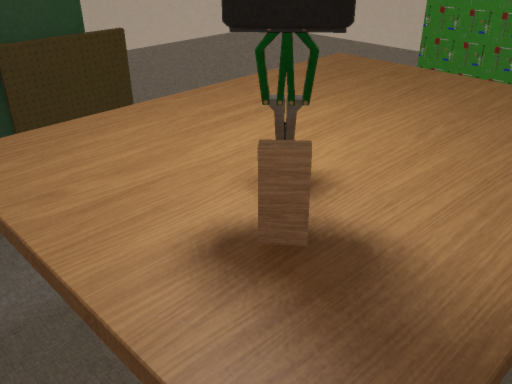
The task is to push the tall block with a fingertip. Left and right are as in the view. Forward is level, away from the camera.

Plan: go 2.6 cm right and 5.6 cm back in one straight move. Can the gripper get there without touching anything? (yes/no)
no
